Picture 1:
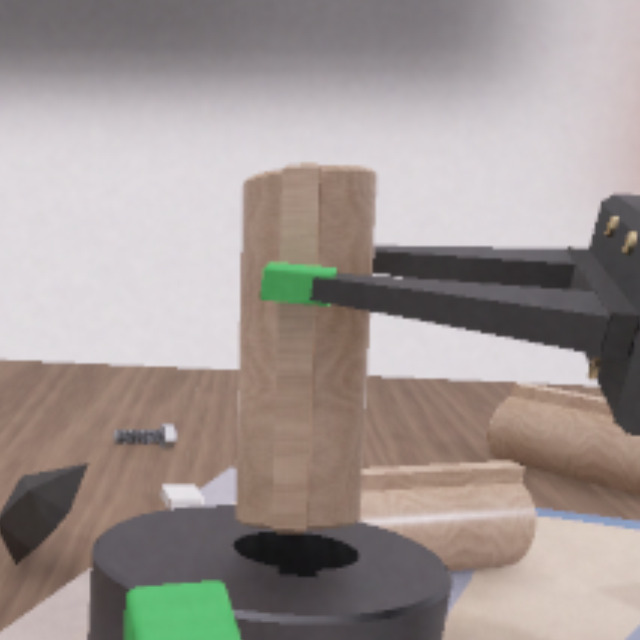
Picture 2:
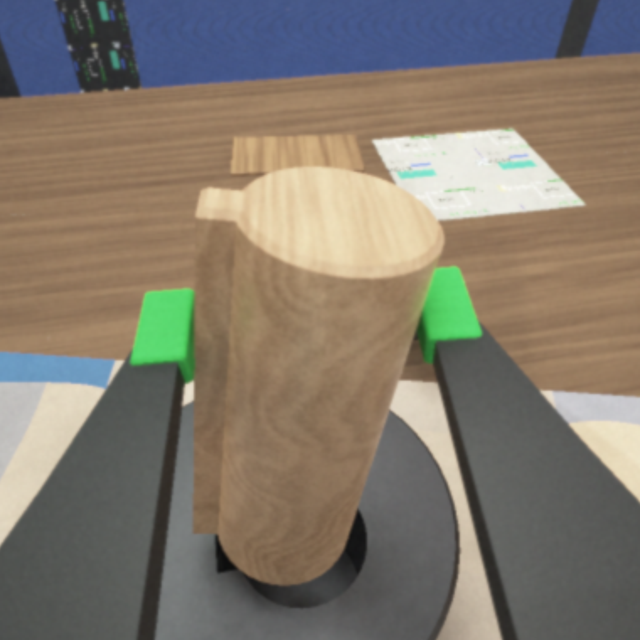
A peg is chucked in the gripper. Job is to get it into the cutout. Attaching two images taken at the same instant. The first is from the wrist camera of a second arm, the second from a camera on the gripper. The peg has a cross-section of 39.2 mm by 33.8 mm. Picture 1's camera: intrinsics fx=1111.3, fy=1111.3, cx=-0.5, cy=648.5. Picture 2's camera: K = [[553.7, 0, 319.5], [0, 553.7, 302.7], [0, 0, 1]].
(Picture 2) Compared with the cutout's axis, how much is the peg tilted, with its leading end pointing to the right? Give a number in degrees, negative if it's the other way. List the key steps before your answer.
Leading end at (283, 520)
50 mm back along its center line: (308, 386)
If it were straight, that would be at (275, 405)
The difference has a component of 34.1 px to the right
At about 5.02 px/mm, that's 34.1 / 5.02 = 6.8 mm
Its rear end leans asin(6.8 / 50) = 8° that way, so its leading end points to the left
=> -8
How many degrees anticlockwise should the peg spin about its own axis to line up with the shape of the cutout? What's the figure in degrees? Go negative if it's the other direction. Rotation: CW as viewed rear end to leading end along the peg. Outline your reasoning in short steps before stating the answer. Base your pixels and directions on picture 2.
Across its leading end, its midline runs from (210, 519) to (352, 521)
Matched to the cutout, that would run from (210, 529) to (351, 513)
So it's rolled about 8° clockwise
=> 8
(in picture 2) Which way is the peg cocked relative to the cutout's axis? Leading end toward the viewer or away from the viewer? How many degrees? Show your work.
If it were straight, the peg would be seen about 25° from end-on
It's seen about 31° from end-on
Its rear end leans 31 - 25 = 6° away from the viewer, so its leading end points toward the viewer
=> Toward, 6 degrees
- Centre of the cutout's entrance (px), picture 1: (295, 549)
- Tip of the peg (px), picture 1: (296, 522)
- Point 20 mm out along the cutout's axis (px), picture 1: (304, 481)
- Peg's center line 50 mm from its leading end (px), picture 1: (303, 337)
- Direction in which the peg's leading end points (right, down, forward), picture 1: [0.03, 0.97, 0.25]
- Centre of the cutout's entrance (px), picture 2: (302, 537)
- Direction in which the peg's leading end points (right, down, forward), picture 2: [-0.14, 0.78, 0.60]
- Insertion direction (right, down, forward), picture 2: [-0.01, 0.72, 0.69]
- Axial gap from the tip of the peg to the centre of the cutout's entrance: 9.6 mm
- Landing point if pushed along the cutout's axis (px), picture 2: (284, 536)
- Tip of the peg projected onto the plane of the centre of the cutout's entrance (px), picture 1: (292, 554)
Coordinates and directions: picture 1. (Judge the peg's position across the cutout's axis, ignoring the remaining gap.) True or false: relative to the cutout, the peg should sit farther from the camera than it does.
True
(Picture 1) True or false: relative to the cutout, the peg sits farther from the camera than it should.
False
